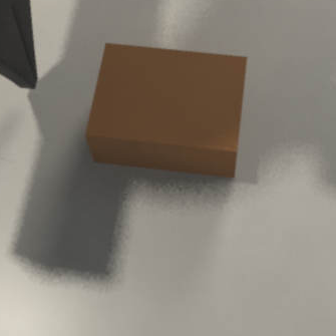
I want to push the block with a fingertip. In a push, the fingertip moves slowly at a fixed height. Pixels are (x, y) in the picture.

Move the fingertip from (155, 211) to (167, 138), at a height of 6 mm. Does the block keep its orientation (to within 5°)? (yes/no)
yes
